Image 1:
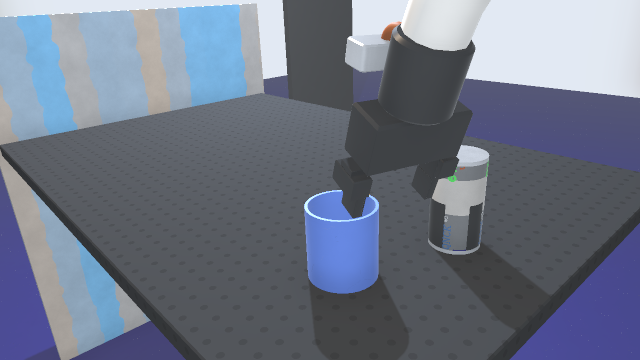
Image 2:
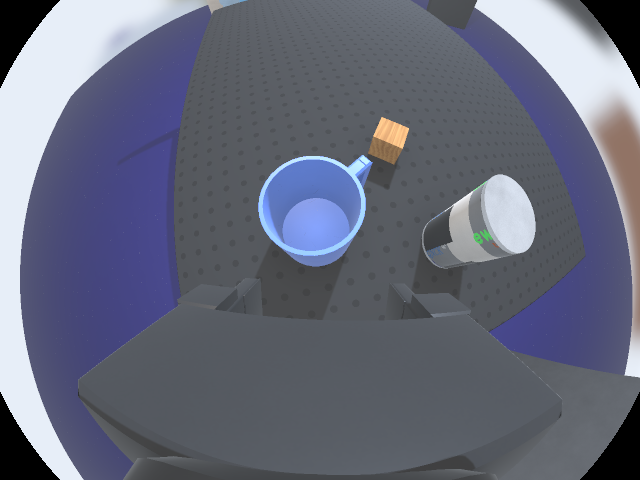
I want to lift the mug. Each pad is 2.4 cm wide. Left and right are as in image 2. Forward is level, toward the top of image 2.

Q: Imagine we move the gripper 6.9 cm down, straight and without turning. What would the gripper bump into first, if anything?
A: Nothing

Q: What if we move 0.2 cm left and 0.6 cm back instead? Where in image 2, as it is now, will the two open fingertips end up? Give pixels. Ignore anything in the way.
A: (257, 306) and (383, 311)

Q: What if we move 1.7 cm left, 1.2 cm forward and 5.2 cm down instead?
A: (259, 279) and (348, 283)
